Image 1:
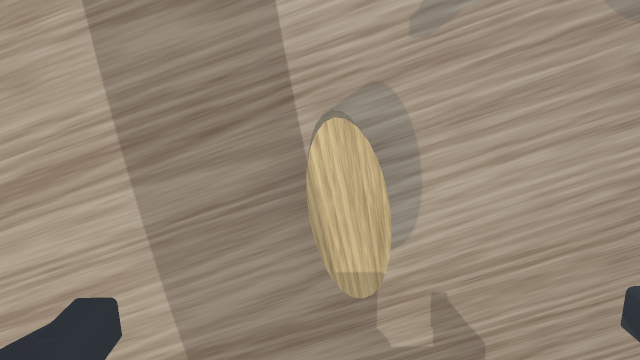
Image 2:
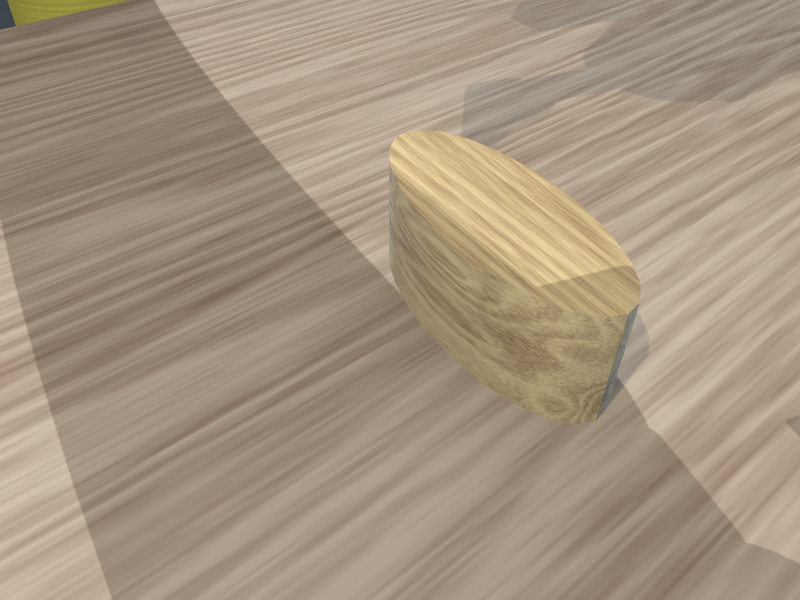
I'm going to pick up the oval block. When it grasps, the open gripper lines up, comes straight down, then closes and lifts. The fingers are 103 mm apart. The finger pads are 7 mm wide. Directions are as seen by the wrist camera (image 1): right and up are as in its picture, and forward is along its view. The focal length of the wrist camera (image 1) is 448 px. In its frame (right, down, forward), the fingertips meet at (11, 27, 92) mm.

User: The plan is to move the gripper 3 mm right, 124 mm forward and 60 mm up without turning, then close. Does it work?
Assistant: No
